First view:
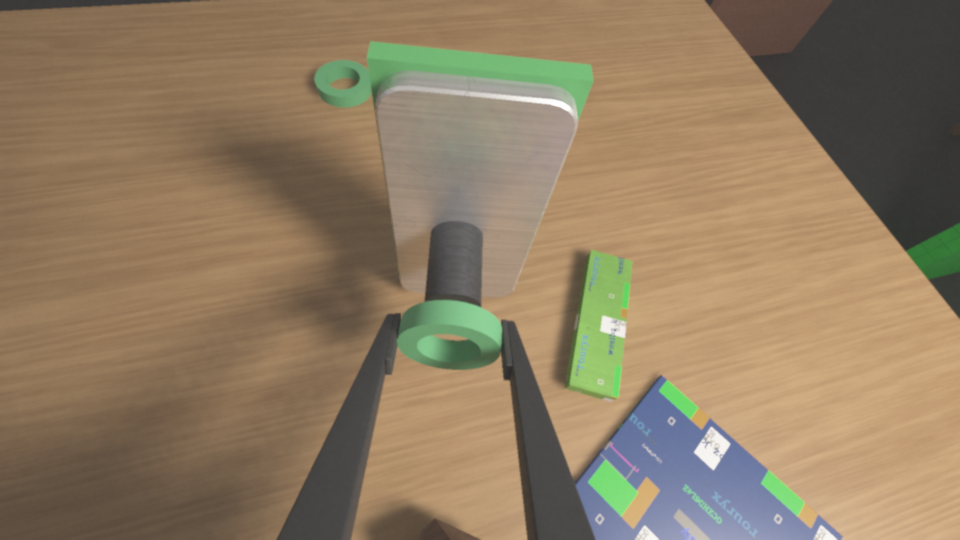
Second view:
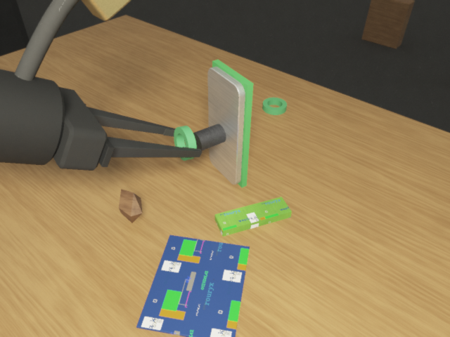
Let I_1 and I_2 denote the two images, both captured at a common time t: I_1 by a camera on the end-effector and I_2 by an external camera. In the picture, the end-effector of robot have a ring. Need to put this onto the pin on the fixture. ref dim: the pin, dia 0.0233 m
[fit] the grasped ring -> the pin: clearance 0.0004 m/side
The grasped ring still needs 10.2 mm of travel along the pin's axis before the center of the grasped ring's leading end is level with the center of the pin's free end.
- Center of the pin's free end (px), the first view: [452, 305]
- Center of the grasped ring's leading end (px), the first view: [451, 326]
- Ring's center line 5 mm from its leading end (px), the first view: [450, 337]
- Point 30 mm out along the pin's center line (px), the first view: [448, 379]
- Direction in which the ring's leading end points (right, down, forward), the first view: [0.07, -0.81, 0.58]
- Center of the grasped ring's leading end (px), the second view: [188, 142]
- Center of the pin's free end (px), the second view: [196, 142]
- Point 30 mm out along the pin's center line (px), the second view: [173, 150]
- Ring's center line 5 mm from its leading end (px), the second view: [184, 143]
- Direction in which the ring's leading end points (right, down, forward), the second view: [0.85, -0.22, 0.47]
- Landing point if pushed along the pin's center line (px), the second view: [196, 139]
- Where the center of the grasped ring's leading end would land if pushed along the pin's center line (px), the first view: [453, 302]
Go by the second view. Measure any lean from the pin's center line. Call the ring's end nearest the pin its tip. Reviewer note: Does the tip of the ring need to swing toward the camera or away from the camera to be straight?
The tip needs to swing 2.2° toward the camera.
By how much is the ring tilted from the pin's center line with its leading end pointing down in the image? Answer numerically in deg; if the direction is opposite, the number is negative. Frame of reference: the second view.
7.8
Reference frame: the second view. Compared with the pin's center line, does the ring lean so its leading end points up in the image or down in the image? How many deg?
7.8 degrees down
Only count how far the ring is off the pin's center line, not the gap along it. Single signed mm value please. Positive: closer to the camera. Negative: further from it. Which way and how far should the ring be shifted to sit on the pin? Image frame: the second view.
-2
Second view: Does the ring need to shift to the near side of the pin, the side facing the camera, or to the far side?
far
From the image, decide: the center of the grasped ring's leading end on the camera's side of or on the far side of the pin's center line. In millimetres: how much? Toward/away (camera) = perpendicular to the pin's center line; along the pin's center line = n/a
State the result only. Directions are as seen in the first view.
4 mm to the camera's side
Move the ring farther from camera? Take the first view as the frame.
Yes
